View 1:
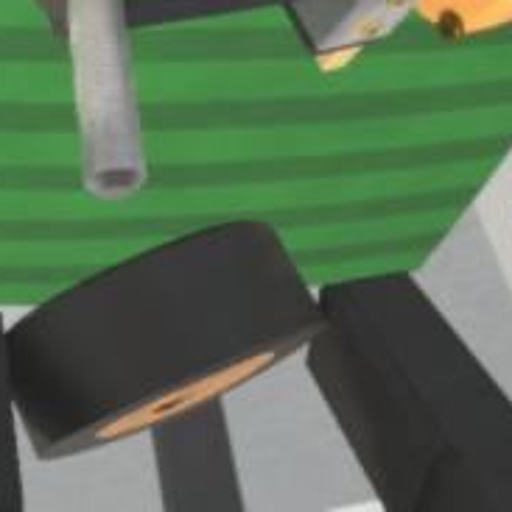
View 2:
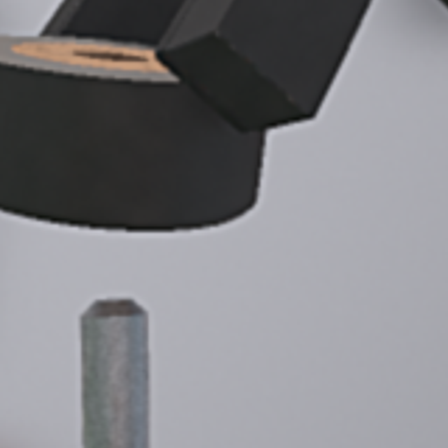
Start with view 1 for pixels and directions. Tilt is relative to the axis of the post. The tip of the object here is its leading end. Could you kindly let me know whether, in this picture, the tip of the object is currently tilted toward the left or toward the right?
The tip is tilted toward the left.
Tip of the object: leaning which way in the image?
Left
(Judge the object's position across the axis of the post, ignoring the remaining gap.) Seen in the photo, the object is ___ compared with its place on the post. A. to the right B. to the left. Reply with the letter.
A
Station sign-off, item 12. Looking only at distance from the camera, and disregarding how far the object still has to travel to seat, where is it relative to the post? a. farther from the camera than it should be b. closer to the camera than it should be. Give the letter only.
a
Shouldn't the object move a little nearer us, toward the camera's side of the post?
Yes
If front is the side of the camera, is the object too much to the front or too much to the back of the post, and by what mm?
Too much to the back, 2 mm.
